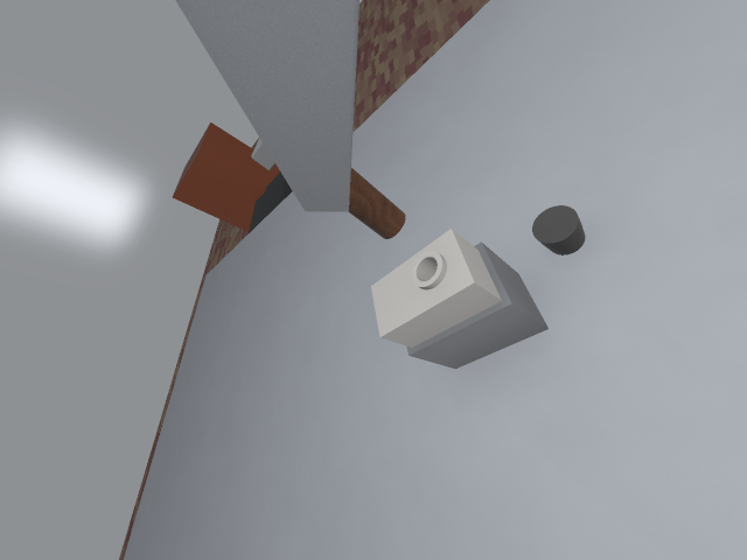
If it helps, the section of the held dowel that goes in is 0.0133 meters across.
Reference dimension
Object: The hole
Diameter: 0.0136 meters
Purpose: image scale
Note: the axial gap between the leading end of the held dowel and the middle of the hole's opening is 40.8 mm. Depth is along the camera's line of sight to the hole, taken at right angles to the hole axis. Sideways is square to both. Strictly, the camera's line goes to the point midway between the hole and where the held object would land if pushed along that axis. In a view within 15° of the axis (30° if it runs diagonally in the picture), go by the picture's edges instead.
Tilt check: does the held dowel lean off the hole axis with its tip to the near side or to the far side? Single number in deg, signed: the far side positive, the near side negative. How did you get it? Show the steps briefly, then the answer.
If it were straight, the held dowel would be seen about 53° from end-on
It's seen about 59° from end-on
Its rear end leans 59 - 53 = 6° to the far side, so its tip points to the near side
So: -6
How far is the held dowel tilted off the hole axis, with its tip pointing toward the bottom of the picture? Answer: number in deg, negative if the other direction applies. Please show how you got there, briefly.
Tip at (393, 225)
20 mm back along its center line: (357, 196)
If it were straight, that would be at (357, 201)
The difference has a component of 4.2 px toward the top of the picture
At about 2.72 px/mm, that's 4.2 / 2.72 = 1.5 mm
Its rear end leans asin(1.5 / 20) = 4° that way, so its tip points toward the bottom of the picture
So: +4
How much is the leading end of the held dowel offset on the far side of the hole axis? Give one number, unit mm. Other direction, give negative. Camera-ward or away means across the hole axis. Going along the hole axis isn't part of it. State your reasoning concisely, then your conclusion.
Tip at (393, 225), hole at (425, 268)
Gap along the axis ≈ 40.8 mm
Pushed straight in, it lands at (447, 262)
Its miss has a component of 14.9 px to the near side
Scale that way ≈ 1.46 px/mm
Offset = 14.9 / 1.46 = 10.2 mm
So: -10.2
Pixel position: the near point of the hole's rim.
(433, 274)
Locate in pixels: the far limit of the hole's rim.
(418, 263)
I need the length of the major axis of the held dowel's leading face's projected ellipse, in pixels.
33 px
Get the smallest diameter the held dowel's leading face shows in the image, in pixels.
16 px
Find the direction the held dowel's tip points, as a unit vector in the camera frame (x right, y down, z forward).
[0.71, 0.44, 0.55]
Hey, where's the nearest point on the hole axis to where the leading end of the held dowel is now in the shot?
(370, 235)
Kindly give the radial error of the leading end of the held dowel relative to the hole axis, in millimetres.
13.5 mm
